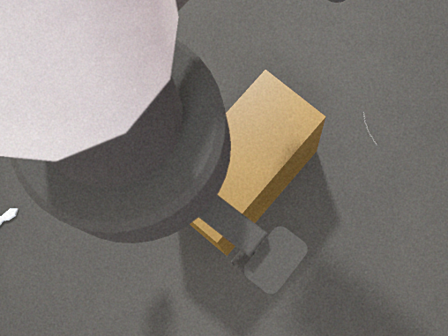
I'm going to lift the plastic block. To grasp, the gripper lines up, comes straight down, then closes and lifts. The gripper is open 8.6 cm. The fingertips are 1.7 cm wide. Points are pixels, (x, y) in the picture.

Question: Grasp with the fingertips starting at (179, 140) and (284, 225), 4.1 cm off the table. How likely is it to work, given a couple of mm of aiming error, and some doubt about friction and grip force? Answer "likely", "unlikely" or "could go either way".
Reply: likely
